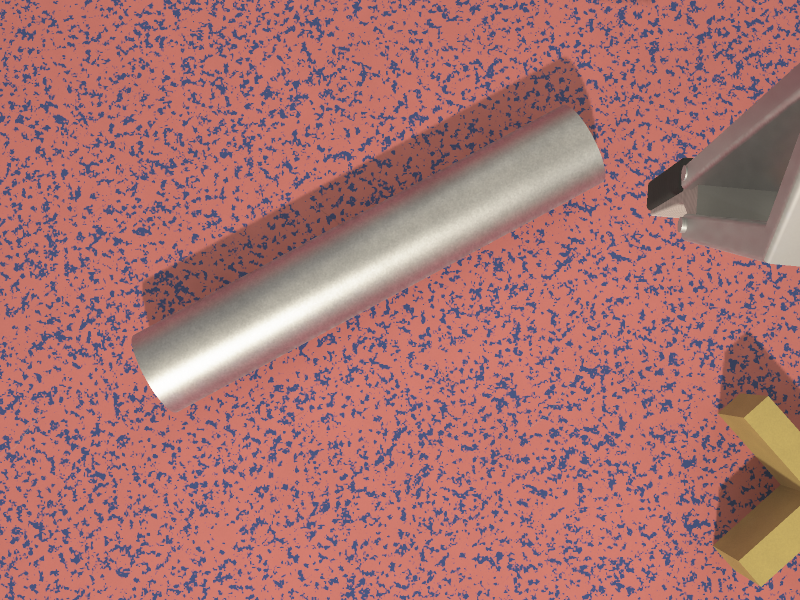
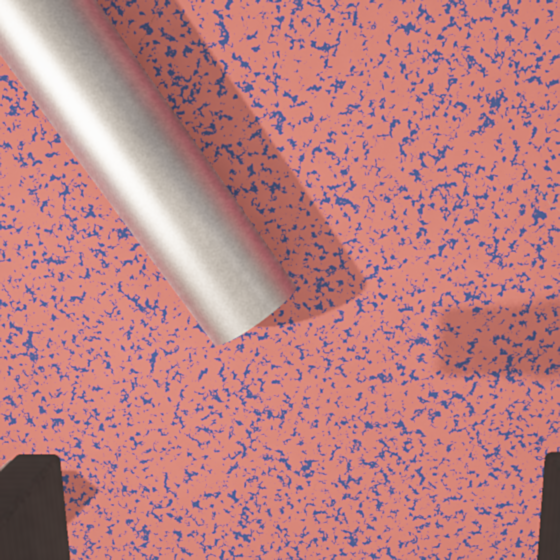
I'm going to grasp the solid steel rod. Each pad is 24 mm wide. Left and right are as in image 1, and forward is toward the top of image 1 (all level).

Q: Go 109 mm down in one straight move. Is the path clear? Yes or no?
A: Yes
